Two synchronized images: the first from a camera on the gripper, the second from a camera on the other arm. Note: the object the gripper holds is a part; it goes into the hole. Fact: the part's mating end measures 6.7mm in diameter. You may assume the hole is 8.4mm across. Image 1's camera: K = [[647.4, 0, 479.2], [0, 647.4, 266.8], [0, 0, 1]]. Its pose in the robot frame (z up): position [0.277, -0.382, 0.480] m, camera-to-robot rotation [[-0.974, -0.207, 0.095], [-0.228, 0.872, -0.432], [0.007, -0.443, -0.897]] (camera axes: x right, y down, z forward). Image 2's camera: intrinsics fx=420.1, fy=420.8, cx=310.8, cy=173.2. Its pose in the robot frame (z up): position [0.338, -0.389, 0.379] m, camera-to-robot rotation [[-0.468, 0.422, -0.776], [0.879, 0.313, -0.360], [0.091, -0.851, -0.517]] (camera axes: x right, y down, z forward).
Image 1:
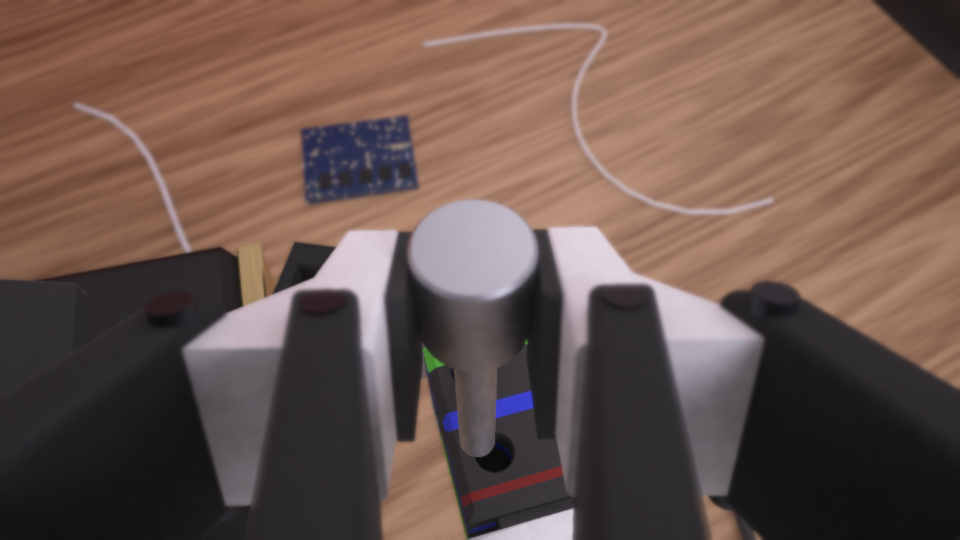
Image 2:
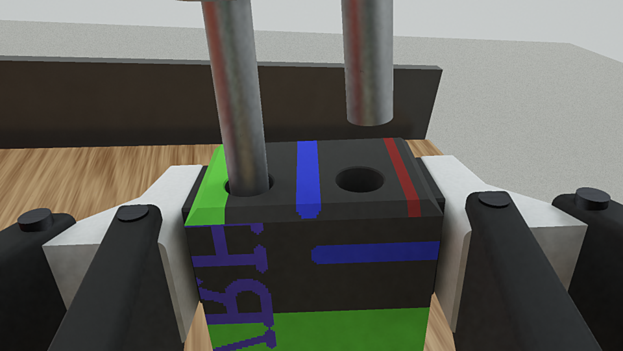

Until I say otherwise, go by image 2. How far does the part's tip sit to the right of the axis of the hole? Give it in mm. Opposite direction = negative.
1.3
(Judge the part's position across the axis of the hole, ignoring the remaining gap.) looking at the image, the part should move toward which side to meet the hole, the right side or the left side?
the left side
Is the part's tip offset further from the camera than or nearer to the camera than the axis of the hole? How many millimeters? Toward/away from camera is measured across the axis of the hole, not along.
3.7 mm nearer
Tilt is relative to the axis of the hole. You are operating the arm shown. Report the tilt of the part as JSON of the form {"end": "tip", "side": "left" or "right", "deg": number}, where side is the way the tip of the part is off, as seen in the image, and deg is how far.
{"end": "tip", "side": "right", "deg": 3}
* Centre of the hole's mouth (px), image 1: (494, 451)
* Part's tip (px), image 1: (477, 440)
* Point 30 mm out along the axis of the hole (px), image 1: (496, 396)
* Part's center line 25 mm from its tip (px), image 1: (475, 379)
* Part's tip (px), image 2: (369, 117)
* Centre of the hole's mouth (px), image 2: (359, 178)
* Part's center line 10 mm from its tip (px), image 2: (368, 48)
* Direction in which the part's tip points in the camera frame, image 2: [0.09, 0.87, 0.49]
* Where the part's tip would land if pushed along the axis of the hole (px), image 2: (367, 190)
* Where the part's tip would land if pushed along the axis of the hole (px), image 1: (477, 460)
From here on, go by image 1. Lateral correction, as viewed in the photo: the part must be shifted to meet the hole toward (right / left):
Right
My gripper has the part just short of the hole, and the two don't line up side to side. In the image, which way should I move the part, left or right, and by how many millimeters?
Right, 3.4 mm
